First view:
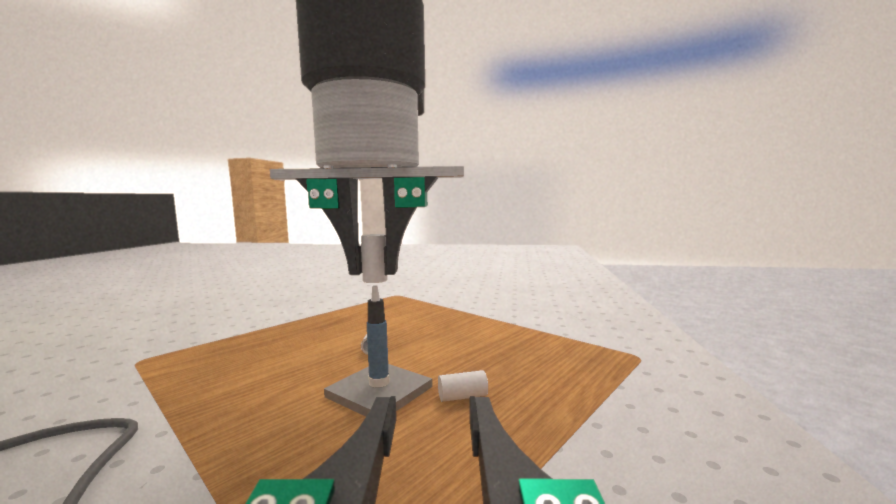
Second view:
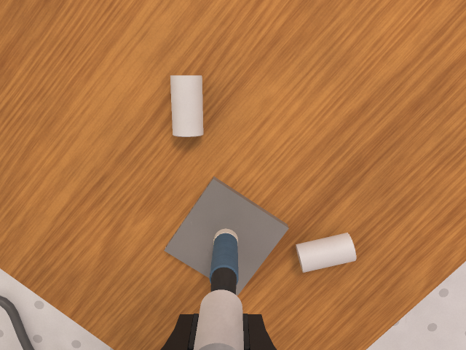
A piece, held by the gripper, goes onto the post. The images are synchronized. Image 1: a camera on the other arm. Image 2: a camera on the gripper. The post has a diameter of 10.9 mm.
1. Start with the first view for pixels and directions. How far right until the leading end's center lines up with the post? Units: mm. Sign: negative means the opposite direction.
0

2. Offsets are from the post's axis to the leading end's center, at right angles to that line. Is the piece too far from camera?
Yes

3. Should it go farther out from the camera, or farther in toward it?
Farther in toward the camera, 3 mm.
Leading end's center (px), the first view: x=375, y=280
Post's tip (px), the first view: x=374, y=286
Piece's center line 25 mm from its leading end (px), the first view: x=373, y=240
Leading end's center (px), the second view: x=221, y=308
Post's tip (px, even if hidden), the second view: x=222, y=310
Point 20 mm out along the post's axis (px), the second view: x=220, y=347
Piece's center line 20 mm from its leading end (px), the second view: x=219, y=346
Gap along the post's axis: 3 mm
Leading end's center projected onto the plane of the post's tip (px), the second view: x=221, y=303
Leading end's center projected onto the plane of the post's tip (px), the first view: x=375, y=285

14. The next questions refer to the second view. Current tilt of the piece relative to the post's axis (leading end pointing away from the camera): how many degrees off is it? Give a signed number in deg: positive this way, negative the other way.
1
